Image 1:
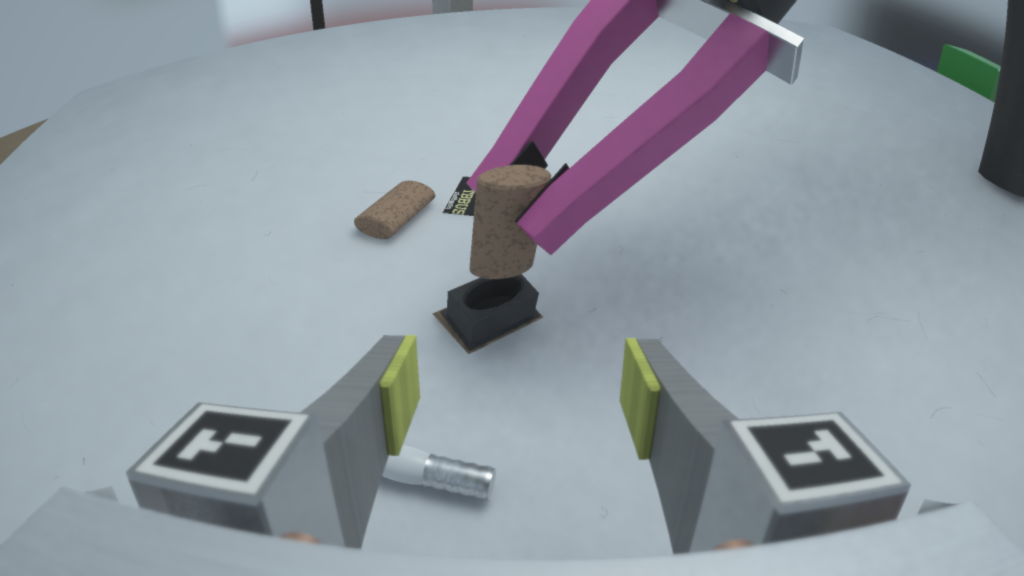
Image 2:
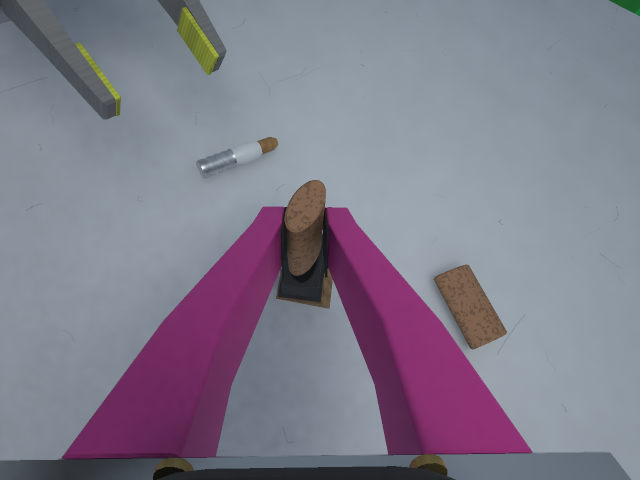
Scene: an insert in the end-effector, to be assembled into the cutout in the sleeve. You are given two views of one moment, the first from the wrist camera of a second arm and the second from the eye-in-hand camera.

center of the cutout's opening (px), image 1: (493, 291)
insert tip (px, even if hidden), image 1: (501, 267)
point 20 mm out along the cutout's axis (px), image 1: (498, 256)
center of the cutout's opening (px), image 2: (304, 257)
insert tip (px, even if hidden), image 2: (305, 253)
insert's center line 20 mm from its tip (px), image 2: (305, 234)
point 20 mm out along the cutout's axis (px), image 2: (304, 240)
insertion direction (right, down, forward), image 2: [-0.04, 0.46, 0.89]
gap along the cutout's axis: 12 mm
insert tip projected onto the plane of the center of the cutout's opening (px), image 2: (305, 263)
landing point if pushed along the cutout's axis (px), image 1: (498, 287)
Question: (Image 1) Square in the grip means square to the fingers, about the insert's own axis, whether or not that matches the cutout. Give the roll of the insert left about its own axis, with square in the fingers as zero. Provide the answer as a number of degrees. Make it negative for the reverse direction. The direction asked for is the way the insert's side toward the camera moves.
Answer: 24
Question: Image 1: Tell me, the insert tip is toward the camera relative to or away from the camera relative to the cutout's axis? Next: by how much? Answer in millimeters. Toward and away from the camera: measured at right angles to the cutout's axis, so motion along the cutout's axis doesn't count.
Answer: away, 3 mm
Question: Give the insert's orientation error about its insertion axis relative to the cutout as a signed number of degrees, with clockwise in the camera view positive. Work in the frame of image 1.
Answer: 17°
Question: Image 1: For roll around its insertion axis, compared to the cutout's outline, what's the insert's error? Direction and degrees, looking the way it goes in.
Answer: Clockwise 17°
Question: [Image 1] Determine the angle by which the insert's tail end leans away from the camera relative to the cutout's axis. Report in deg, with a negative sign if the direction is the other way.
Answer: 0
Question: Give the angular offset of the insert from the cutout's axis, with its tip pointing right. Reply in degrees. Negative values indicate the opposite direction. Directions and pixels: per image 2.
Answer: 0
